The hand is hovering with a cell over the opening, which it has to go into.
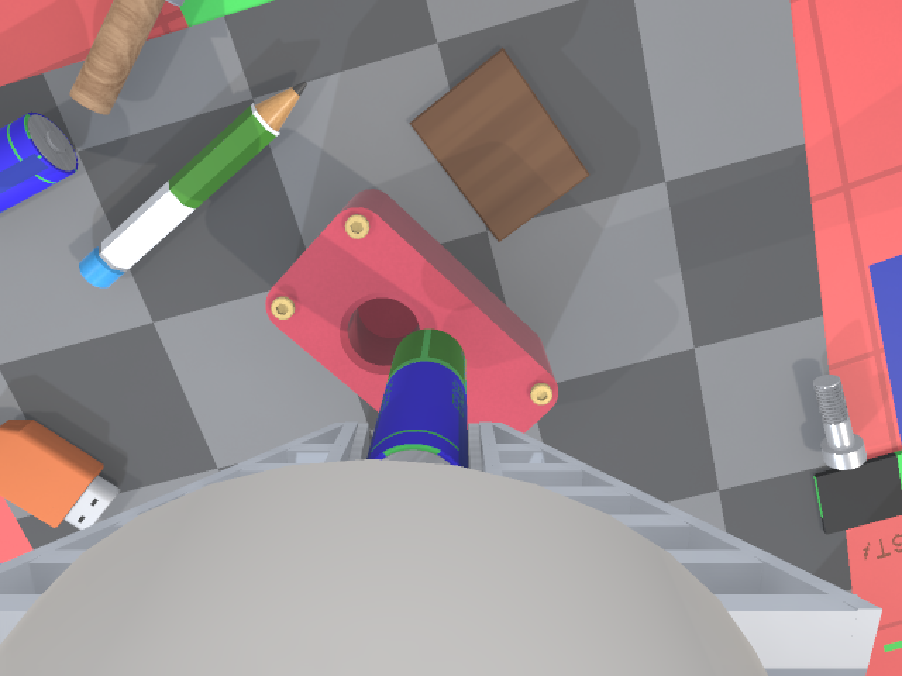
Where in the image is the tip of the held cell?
(429, 362)
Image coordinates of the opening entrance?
(383, 334)
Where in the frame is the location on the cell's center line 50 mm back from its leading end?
(419, 453)
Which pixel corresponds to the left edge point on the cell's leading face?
(394, 356)
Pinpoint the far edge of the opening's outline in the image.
(377, 367)
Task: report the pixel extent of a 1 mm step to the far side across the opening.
3.5
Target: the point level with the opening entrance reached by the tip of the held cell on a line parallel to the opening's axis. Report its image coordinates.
(430, 349)
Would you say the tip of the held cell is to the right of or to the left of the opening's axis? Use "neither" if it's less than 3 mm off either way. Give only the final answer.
Right
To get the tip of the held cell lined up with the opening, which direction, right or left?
Left
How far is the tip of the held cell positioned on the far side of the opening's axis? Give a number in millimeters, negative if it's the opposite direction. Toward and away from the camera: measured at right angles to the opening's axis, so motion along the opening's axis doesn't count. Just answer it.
1.8
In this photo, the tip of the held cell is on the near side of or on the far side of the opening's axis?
Far side
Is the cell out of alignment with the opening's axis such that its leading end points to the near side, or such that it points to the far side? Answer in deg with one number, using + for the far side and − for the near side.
1.9
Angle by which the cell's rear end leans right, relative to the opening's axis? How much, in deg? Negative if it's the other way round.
-0.9
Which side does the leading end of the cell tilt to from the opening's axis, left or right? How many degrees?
Right, 0.9°
